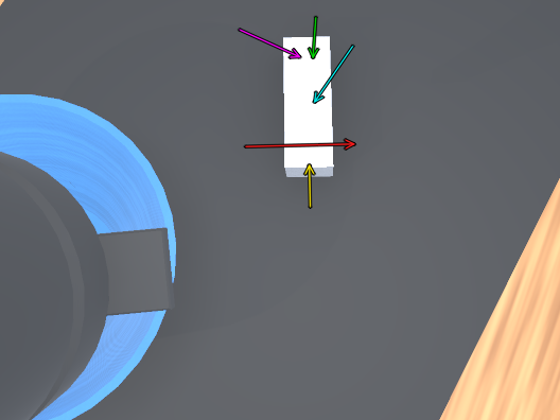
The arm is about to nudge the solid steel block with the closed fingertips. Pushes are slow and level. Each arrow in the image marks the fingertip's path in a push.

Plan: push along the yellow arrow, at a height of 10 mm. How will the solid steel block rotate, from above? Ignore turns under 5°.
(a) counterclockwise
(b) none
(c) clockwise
b
